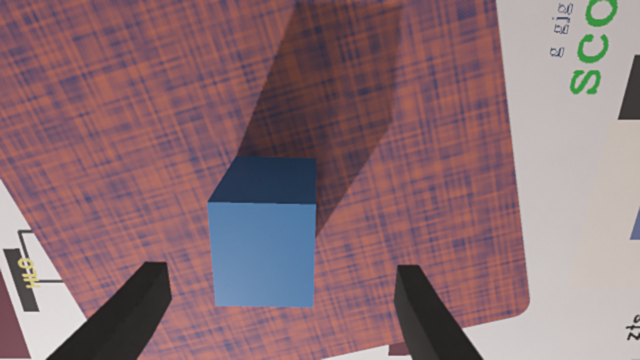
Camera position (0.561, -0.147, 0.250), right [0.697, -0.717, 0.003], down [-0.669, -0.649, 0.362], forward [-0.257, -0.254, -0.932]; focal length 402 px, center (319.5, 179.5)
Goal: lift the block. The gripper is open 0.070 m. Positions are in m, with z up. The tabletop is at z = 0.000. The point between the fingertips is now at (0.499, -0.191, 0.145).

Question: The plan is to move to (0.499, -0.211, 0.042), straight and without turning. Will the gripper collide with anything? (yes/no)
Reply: yes

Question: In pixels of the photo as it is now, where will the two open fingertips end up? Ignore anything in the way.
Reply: (262, 193) and (386, 195)

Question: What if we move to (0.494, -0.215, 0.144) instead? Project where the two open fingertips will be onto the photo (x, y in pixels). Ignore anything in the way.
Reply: (220, 331) and (431, 333)
